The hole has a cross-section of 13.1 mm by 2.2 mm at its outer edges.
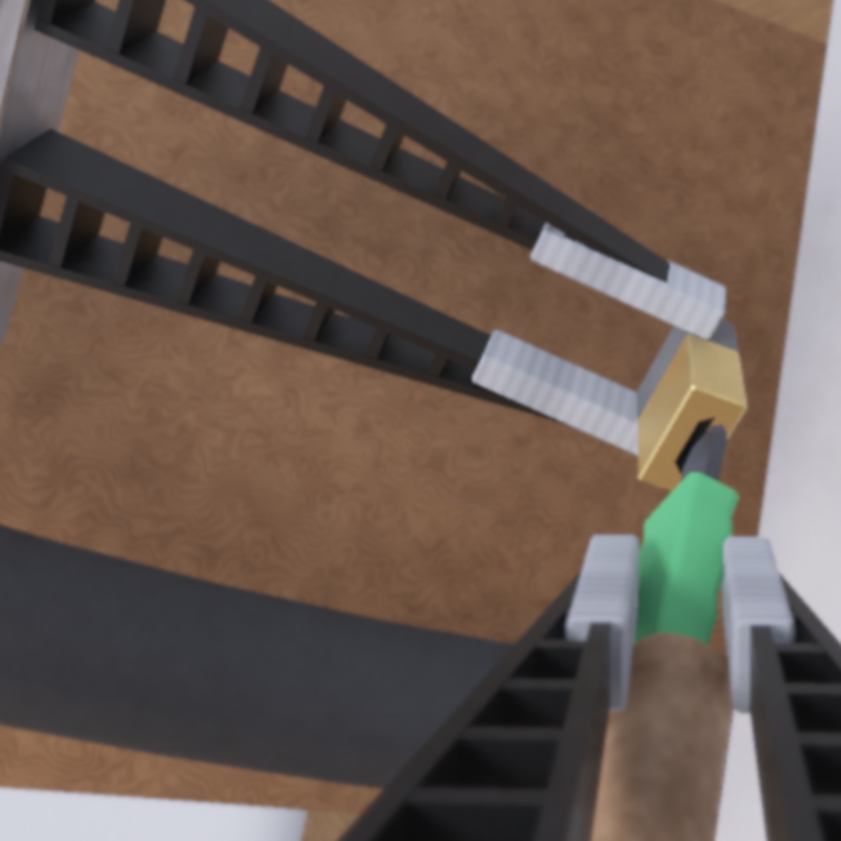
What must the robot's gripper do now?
Tilt the held piece's rear end 13 degrees to the right and 7 degrees toward the viewer, pivoting on its tip. Roll it 4 degrees anticlockwise, as seen from its rear end. Shift the held piece 2 mm to the left and 11 mm away from the viewer. Then slide it straight in.
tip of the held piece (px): (706, 438)
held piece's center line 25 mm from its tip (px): (677, 575)
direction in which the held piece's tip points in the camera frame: [0.19, -0.58, 0.79]
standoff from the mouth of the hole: 12 mm
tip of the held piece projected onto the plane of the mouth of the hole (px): (700, 388)
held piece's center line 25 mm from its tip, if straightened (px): (718, 558)
